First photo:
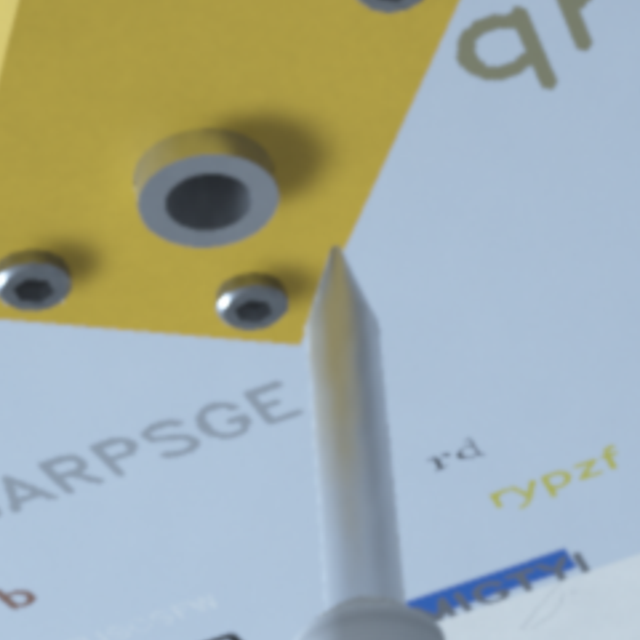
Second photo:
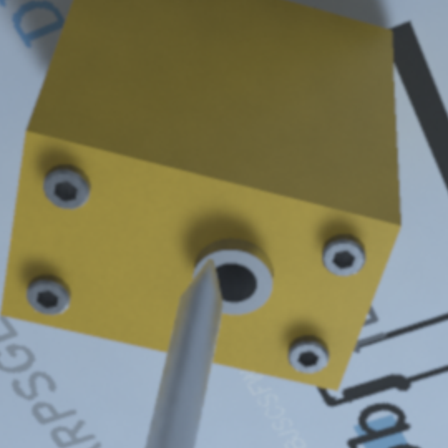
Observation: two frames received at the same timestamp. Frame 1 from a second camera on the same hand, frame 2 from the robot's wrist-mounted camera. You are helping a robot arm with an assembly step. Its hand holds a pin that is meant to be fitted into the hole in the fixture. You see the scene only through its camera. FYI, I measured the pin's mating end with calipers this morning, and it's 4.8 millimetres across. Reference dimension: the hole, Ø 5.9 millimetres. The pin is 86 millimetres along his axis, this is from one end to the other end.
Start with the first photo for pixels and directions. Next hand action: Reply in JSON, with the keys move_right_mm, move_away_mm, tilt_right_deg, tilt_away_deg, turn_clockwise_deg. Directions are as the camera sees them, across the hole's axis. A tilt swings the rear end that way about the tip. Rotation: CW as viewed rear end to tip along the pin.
{"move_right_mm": -7.9, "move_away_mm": 0.7, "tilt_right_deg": 5, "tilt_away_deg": 5, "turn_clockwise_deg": 0}
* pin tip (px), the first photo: (336, 249)
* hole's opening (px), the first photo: (208, 202)
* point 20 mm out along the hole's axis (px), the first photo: (248, 436)
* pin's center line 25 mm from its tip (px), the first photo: (360, 543)
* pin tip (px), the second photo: (210, 261)
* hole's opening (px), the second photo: (232, 283)
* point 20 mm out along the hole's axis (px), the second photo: (220, 393)
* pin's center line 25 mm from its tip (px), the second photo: (174, 427)
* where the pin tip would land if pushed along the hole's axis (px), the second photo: (215, 228)
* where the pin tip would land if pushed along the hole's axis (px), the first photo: (321, 179)

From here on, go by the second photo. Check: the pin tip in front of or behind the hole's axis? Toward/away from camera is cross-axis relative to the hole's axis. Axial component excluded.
in front
